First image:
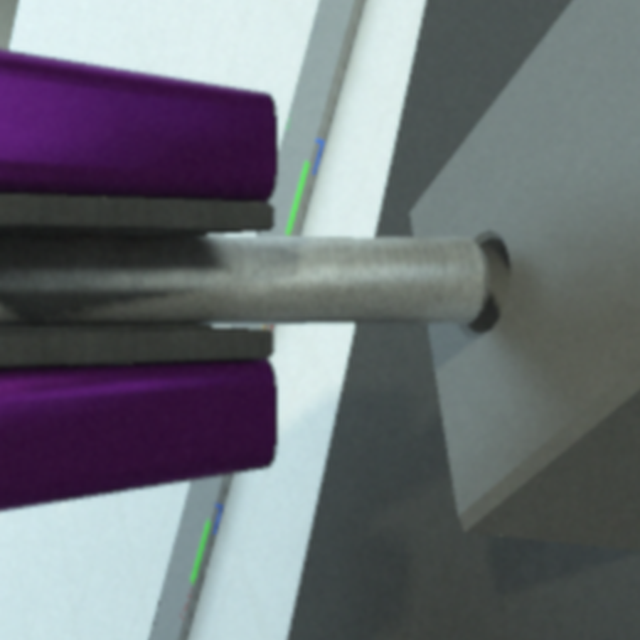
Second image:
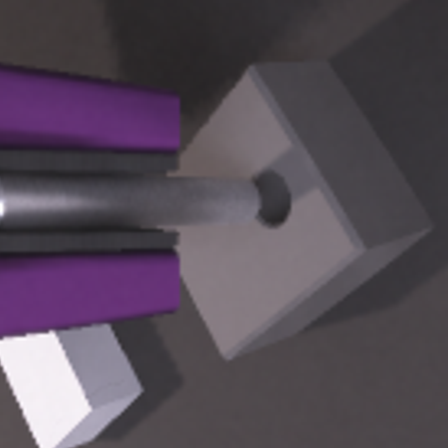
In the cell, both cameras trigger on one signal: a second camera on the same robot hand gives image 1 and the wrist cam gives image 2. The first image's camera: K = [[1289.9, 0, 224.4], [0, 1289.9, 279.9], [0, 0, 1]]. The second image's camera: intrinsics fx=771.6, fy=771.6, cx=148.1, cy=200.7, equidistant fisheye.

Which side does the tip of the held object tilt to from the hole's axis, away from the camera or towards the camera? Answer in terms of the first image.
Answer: towards
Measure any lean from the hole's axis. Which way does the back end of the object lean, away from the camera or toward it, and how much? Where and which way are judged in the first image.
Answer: Away from the camera, 5 degrees.
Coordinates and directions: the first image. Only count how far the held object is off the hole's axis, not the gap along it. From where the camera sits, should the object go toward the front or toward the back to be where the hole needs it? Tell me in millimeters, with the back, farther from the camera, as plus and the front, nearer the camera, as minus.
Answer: +2.7 mm
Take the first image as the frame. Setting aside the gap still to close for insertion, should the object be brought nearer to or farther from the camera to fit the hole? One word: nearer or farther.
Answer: farther
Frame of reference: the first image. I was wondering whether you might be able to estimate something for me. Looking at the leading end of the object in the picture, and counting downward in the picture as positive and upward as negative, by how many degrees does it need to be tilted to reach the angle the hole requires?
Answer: +9°
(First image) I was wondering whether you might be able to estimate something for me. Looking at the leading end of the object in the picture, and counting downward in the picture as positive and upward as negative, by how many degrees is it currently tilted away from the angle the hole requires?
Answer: -9°
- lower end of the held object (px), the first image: (476, 280)
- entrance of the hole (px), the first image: (481, 284)
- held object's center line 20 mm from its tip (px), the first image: (220, 280)
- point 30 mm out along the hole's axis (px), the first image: (114, 221)
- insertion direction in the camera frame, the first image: [0.94, 0.15, 0.30]
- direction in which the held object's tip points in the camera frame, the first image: [0.98, 0.00, 0.21]
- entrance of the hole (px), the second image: (268, 198)
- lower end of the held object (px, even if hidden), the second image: (245, 201)
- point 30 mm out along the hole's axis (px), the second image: (90, 237)
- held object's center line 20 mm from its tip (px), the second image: (141, 201)
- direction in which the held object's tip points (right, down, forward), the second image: [0.74, 0.00, 0.67]
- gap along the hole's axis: 2.0 mm
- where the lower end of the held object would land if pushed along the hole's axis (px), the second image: (255, 199)
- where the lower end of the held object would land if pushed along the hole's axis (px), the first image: (498, 284)
